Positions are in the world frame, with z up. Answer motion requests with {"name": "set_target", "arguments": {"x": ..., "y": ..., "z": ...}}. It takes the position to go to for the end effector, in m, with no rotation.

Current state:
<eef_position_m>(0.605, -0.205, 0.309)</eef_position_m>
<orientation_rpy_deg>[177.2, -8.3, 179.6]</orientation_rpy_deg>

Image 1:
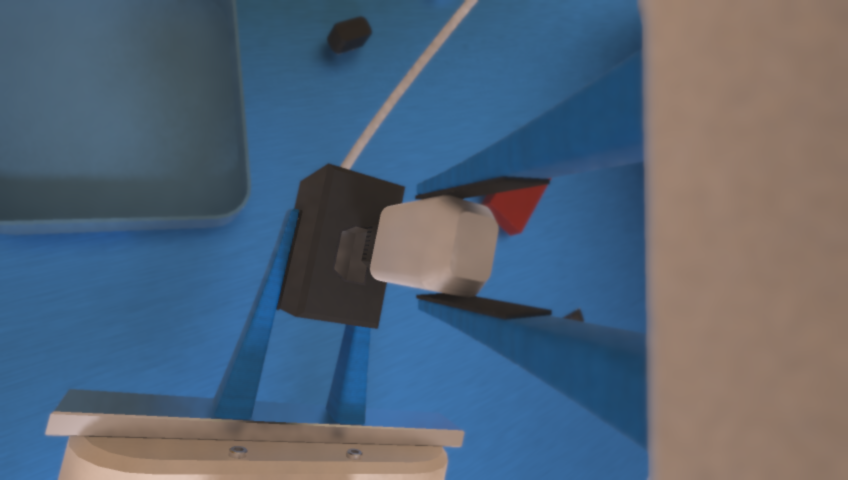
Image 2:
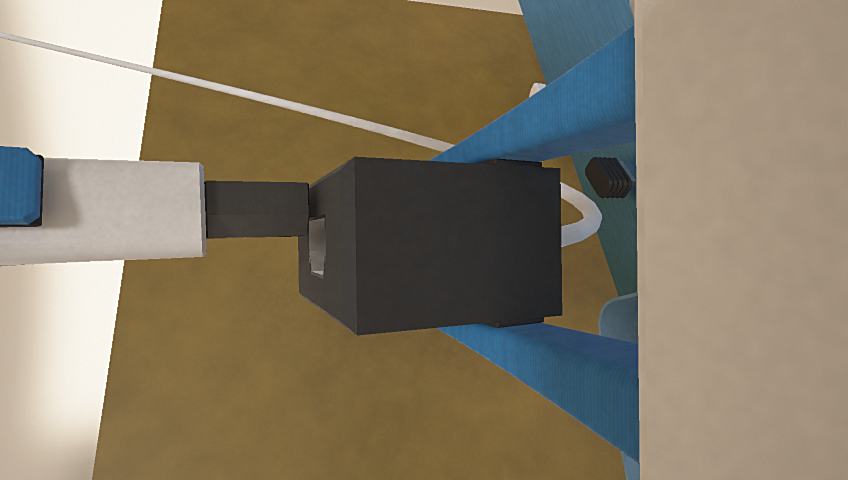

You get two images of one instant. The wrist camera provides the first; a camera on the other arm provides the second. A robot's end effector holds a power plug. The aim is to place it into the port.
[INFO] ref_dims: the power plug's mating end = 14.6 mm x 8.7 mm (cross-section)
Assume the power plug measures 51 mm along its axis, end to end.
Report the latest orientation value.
[177.2, -8.3, 179.6]
